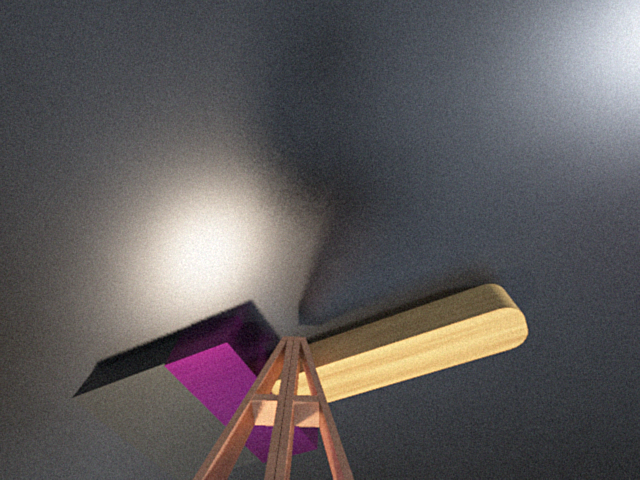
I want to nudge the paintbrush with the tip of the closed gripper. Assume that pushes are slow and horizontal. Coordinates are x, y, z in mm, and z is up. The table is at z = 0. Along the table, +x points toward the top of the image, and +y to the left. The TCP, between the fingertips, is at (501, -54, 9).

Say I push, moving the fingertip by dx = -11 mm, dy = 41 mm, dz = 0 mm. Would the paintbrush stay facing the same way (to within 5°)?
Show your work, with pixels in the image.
The push goes from (294, 345) to (180, 364).
In the image, it goes mostly left.
The center of mass is at (256, 393). Projected to the push's height, it's at (255, 399).
The push's line passes above the center of mass.
Pushing left, above the center of mass, turns it counterclockwise.
Answer: No.
